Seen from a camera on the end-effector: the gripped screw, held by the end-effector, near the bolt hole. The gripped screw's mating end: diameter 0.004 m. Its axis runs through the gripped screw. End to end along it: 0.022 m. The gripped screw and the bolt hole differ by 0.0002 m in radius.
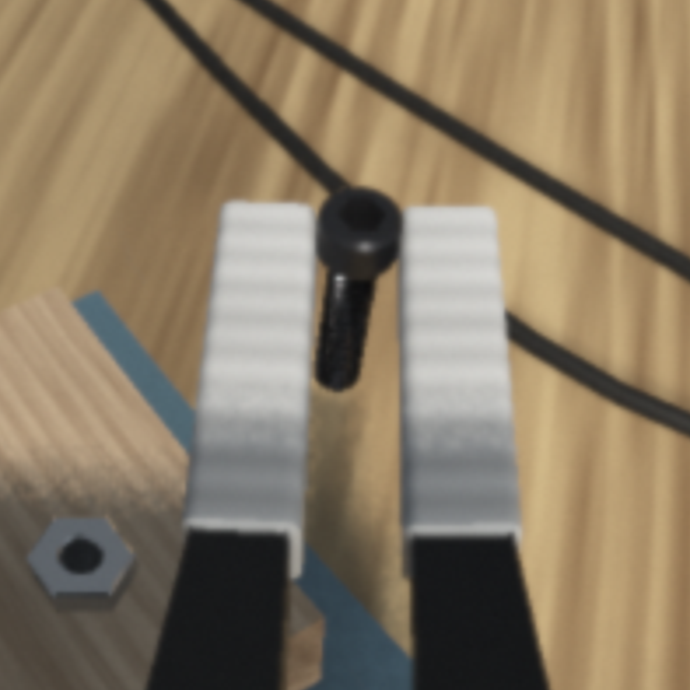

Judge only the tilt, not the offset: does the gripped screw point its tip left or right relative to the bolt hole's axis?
Left

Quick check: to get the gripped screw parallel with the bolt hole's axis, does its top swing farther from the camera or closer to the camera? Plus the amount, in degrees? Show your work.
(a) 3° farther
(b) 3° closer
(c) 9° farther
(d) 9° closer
If it were straight, the gripped screw would be seen about 36° from end-on
It's seen about 33° from end-on
Its top leans 36 - 33 = 3° closer to the camera, so its tip points farther from the camera
Answer: a

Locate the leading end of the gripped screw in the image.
[336, 373]

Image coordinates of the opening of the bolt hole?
[80, 554]

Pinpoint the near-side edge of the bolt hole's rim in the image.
[80, 572]

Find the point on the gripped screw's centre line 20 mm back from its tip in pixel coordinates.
[359, 228]

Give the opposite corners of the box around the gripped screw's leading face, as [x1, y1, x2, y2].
[312, 354, 360, 393]

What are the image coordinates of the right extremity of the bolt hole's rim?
[101, 554]

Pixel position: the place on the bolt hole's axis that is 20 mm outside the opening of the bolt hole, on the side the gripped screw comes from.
[60, 456]

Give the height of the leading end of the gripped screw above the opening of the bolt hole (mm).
36.8 mm

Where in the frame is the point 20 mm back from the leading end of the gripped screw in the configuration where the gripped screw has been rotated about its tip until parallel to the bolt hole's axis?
[346, 218]

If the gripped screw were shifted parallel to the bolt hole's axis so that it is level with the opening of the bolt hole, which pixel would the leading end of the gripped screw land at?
[322, 571]
